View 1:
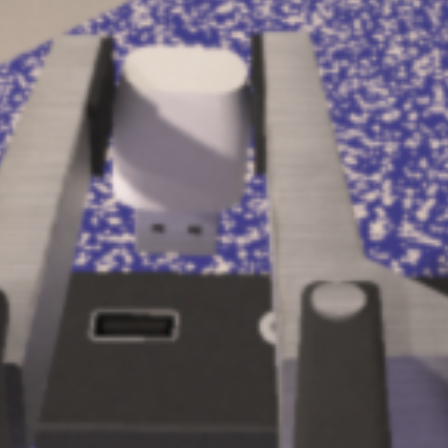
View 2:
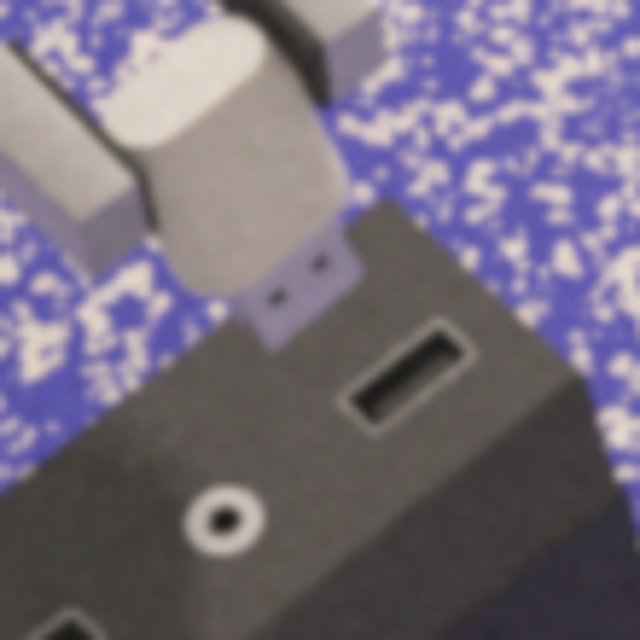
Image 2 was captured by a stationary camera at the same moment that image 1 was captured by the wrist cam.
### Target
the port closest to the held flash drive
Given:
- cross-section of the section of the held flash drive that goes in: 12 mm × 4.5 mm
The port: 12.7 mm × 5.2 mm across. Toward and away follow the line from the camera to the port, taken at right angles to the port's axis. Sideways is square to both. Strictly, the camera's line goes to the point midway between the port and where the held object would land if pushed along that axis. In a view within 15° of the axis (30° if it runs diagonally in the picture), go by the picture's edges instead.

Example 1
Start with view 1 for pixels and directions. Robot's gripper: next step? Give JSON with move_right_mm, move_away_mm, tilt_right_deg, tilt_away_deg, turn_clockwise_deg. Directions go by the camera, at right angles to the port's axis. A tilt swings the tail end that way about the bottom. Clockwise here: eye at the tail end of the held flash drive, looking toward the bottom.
{"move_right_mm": -6.4, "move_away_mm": 2.6, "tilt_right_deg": -2, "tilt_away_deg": 8, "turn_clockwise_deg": 0}
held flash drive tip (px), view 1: [175, 243]
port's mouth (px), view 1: [134, 325]
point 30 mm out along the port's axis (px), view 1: [131, 170]
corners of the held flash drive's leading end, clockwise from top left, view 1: [136, 229], [216, 232], [216, 257], [134, 253]
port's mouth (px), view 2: [407, 376]
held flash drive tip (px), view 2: [304, 303]
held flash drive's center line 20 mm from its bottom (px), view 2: [234, 176]
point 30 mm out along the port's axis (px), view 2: [347, 210]
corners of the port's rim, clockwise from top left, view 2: [341, 400], [439, 323], [472, 353], [374, 431]
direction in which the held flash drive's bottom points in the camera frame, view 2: [0.14, 0.52, 0.84]
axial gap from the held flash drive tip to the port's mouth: 18.5 mm
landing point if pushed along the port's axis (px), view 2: [342, 403]
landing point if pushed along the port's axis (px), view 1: [175, 336]
